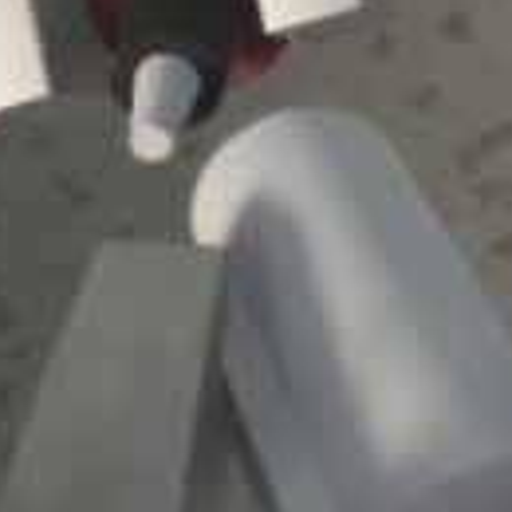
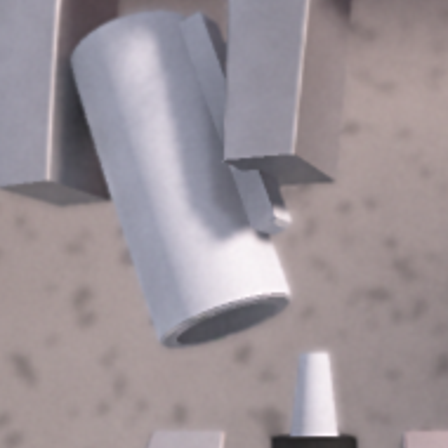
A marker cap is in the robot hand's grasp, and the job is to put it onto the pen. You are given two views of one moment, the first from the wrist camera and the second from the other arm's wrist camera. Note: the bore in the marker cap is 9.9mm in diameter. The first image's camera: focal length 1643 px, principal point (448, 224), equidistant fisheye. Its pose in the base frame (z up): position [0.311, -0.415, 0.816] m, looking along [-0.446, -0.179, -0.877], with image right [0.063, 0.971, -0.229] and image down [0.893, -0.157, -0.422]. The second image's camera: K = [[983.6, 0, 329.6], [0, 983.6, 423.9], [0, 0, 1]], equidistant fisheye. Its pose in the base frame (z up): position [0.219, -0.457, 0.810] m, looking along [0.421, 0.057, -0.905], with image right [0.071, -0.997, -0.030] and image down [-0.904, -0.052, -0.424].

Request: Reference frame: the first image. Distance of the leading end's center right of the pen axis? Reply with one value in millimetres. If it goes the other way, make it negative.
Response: 9

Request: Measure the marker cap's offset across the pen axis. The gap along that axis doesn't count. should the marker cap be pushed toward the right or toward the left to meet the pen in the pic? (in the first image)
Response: toward the left

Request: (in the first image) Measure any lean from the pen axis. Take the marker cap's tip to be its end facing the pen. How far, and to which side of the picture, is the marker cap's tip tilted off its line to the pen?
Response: 21° to the left

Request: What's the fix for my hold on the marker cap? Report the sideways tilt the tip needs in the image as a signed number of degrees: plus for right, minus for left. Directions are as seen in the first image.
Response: 21°
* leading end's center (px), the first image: (295, 197)
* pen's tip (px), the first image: (150, 143)
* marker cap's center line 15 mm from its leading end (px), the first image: (375, 351)
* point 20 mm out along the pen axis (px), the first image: (95, 355)
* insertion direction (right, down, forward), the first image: [0.00, -0.59, 0.80]
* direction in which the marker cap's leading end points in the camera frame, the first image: [-0.36, -0.57, 0.74]
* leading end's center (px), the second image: (226, 323)
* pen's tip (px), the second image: (313, 352)
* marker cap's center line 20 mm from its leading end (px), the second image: (162, 136)
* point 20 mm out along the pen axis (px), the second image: (314, 130)
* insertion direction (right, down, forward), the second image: [0.00, 1.00, 0.04]
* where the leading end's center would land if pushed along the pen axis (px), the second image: (226, 354)
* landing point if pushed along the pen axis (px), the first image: (298, 170)

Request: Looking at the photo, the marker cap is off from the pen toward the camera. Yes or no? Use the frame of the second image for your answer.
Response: No
